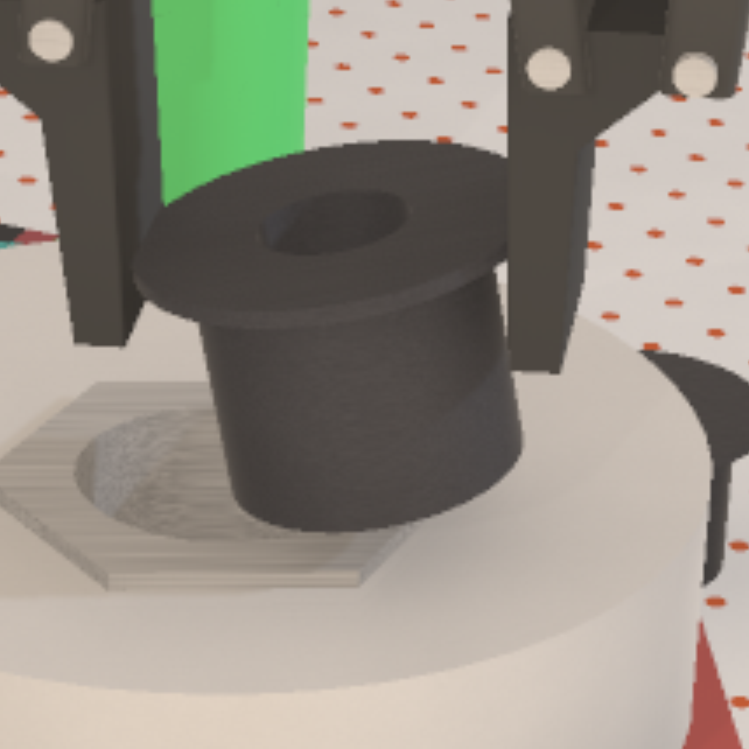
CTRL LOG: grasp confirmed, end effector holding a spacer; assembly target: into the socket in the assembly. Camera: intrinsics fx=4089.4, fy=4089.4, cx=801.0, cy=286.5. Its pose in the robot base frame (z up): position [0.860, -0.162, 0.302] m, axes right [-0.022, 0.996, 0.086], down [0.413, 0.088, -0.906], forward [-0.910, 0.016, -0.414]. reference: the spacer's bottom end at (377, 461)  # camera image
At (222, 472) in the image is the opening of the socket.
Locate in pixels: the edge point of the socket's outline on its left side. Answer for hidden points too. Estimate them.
(74, 467)

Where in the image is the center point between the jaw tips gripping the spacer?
(333, 310)

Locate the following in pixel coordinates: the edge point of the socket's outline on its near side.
(217, 542)

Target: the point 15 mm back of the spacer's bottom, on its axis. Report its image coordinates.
(355, 341)

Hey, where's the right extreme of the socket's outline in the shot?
(369, 477)

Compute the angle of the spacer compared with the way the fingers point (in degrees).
9

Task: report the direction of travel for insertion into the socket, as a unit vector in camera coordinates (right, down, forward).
[-0.09, 0.91, 0.41]

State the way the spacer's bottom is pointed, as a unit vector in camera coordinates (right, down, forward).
[0.12, 0.90, 0.42]

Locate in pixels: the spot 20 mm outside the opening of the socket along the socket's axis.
(227, 313)

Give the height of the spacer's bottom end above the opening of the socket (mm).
5

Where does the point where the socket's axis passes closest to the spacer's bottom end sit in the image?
(224, 430)

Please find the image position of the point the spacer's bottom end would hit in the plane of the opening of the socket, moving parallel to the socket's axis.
(375, 503)

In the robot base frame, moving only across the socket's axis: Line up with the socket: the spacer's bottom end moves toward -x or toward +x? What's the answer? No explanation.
-x

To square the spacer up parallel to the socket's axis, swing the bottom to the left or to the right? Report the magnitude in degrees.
12 degrees left

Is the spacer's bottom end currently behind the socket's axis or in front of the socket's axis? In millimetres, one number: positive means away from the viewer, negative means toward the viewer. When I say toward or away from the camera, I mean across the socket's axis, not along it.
-6

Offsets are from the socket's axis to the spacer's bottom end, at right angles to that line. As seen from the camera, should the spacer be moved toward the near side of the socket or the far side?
far

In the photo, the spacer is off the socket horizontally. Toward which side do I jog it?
The left side

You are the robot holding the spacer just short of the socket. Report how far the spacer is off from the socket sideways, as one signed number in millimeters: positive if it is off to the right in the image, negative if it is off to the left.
+17 mm

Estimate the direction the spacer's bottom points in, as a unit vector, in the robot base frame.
[-0.01, 0.20, -0.98]

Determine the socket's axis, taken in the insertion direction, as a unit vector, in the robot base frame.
[0.00, 0.00, -1.00]
